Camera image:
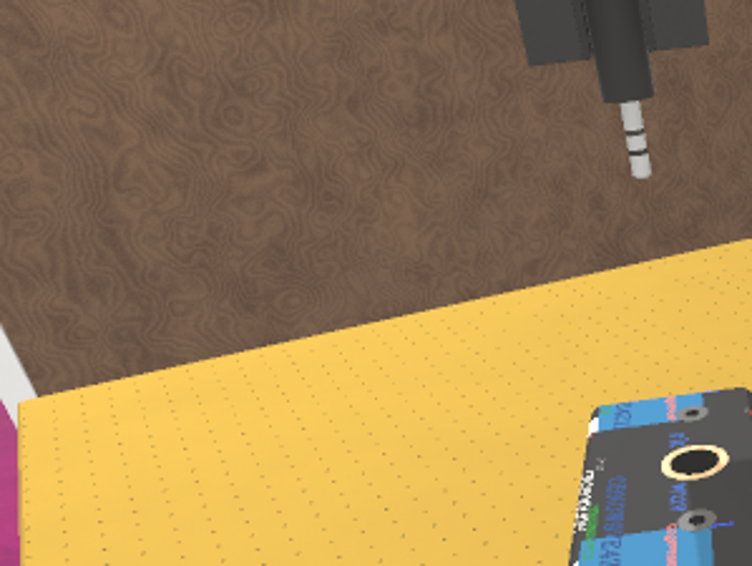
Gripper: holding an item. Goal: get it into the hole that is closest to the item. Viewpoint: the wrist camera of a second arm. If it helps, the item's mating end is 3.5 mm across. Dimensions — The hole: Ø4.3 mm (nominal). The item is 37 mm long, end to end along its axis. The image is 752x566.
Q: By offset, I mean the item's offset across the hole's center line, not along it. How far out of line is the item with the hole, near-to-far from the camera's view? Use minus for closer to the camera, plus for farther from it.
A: -2.1 mm
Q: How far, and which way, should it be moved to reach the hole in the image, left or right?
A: 1.4 mm left
